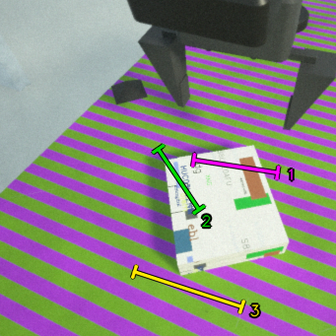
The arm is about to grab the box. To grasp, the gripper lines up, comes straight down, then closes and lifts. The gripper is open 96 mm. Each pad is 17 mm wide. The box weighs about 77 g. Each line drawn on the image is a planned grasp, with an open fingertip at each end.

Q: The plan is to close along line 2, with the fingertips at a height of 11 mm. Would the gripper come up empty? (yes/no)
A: yes
